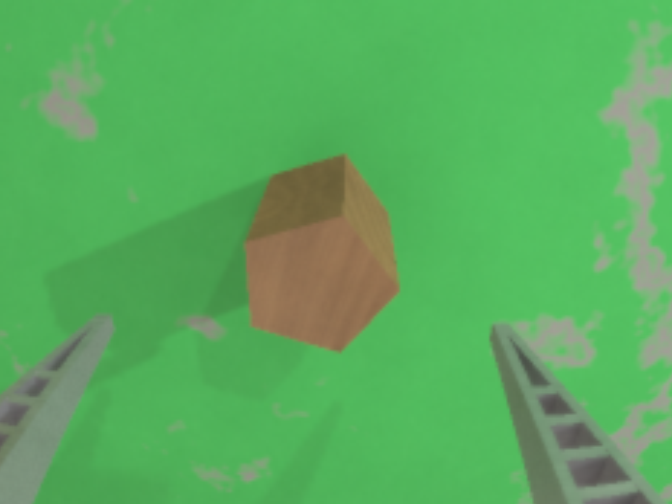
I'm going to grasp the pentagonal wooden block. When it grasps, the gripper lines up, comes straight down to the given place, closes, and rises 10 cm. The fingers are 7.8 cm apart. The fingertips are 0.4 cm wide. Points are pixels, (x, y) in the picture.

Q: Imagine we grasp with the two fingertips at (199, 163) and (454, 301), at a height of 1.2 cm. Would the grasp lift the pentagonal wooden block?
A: Yes.
